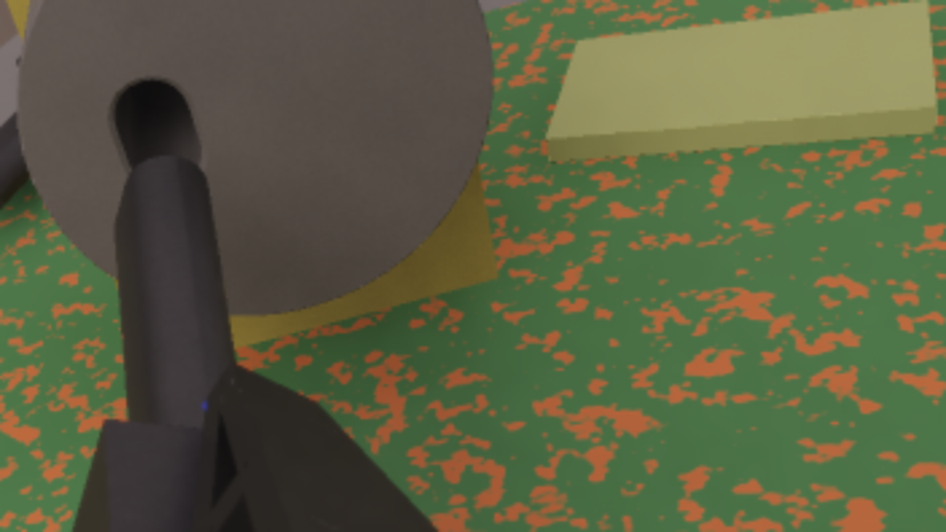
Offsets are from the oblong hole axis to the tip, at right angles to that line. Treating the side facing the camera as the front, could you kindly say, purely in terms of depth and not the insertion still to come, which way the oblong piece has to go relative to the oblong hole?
Toward the back
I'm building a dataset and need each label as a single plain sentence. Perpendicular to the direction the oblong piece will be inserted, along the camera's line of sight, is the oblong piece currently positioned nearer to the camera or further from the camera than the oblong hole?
It is positioned nearer to the camera.
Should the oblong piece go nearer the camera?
No
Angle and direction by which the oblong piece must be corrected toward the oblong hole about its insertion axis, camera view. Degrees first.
29.7° counterclockwise
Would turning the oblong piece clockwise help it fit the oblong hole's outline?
No.
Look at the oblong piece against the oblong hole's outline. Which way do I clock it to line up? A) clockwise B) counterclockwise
B
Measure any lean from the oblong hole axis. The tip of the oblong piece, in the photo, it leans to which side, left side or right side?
left
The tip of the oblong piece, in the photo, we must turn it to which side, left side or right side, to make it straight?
right
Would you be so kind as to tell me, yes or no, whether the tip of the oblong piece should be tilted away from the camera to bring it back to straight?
Yes
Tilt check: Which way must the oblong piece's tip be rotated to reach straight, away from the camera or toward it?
The tip must be rotated 10.8° away from the camera.
